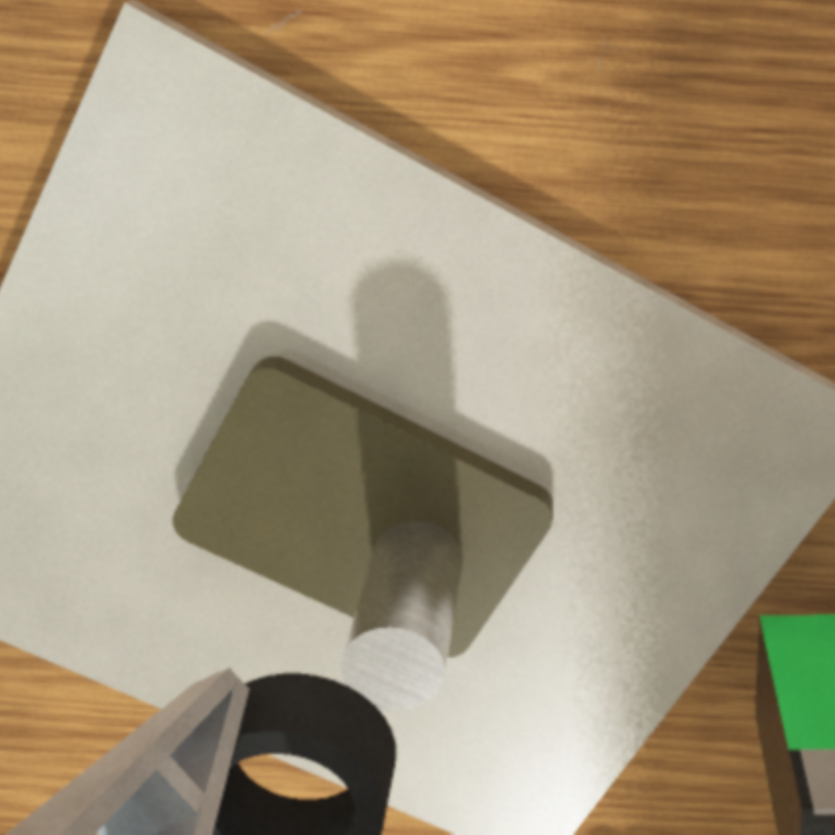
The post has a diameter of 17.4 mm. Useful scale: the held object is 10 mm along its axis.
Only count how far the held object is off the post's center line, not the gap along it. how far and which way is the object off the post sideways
10 mm left

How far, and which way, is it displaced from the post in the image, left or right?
10 mm left

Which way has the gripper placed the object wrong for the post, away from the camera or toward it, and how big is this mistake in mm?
Toward the camera, 16 mm.
